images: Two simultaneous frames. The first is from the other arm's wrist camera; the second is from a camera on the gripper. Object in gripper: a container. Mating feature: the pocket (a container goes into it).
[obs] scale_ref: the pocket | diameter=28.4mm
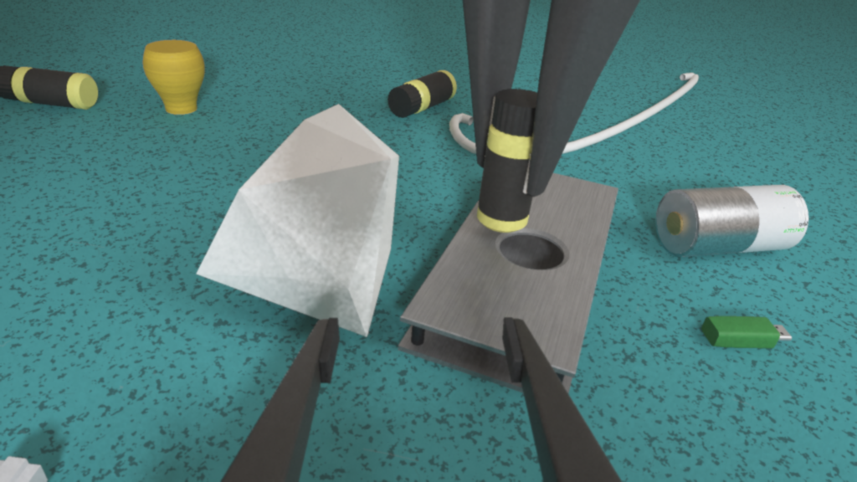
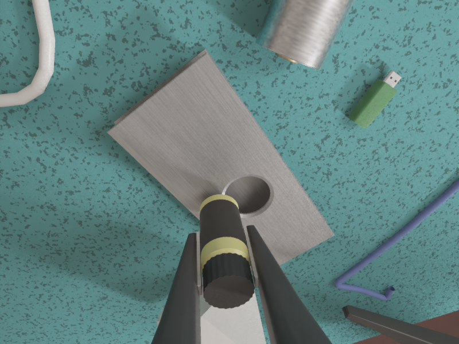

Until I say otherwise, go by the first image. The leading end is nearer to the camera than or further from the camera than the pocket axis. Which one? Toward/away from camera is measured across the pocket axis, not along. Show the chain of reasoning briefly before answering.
The first image: leading end at [501, 221], pocket at [532, 248]
The second image: leading end at [218, 208], pocket at [247, 197]
Let g be the gap along the axis, d the offset away from the first image's camera, and s the offset to the right in the first image
s ≈ -15.5 mm
In the first image it looks 9.0 mm out along the axis: 0.84 g + 0.54 d + 0.02 s = 9.0
In the second image it looks 1.7 mm out along the axis: 0.6 g - 0.7 d - 0.38 s = 1.7
Solving: g = 4.7 mm, d = 10.0 mm
Final answer: Further
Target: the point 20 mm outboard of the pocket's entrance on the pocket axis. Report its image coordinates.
[540, 208]
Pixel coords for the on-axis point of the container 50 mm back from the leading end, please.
[519, 116]
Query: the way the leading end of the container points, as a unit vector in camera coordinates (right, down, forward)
[-0.07, 0.83, 0.55]
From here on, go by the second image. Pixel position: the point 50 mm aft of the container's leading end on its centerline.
[227, 277]
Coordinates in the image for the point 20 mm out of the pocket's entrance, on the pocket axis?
[253, 218]
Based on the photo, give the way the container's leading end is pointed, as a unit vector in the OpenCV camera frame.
[-0.11, -0.50, 0.86]
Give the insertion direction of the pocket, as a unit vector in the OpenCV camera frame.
[-0.11, -0.50, 0.86]
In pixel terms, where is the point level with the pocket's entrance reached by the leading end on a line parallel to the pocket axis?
[218, 203]
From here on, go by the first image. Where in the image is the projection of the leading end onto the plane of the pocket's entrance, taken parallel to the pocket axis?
[499, 229]
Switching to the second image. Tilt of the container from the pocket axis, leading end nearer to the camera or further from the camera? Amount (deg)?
0 degrees
